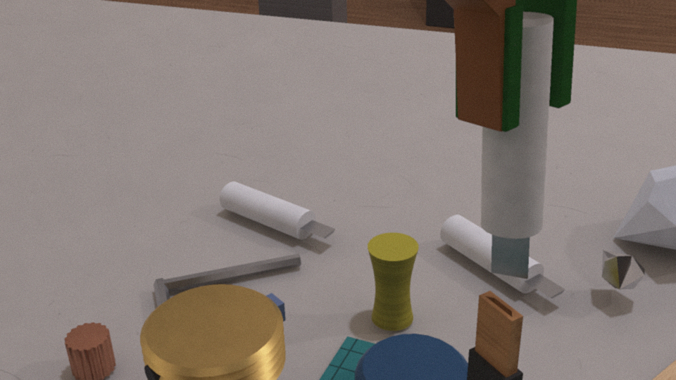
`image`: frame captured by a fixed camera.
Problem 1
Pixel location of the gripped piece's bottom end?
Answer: [510, 274]
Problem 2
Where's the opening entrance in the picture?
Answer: [500, 305]
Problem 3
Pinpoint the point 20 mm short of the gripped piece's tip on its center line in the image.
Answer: [511, 219]
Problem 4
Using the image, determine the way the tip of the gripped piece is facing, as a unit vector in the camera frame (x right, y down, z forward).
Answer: [0.06, 0.91, 0.42]
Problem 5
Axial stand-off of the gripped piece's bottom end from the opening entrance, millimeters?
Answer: 7 mm
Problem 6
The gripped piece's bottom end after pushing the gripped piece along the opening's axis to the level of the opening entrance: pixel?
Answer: [508, 291]
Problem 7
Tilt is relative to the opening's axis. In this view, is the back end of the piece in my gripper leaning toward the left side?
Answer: Yes
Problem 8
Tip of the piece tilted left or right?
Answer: Right
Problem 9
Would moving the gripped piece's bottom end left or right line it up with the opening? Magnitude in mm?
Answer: 2 mm left
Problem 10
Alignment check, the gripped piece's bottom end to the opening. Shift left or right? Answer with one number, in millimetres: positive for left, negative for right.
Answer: 2
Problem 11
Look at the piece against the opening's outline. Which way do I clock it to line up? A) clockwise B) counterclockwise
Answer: A
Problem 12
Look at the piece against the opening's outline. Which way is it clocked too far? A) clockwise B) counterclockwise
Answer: B
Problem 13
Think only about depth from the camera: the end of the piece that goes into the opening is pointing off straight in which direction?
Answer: Toward the camera
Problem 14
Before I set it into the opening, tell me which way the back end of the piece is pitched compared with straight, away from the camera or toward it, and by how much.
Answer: Away from the camera by 4°
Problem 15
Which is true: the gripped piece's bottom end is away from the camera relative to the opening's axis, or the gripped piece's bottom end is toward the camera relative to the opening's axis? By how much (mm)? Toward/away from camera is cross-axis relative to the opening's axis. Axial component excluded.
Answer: 8 mm away
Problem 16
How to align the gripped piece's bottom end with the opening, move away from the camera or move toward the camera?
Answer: toward
